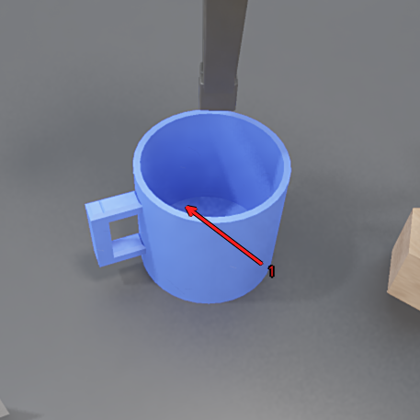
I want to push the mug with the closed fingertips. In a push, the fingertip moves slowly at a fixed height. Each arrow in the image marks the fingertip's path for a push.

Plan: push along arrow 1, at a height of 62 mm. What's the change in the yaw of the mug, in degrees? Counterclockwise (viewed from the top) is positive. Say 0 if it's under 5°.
-24
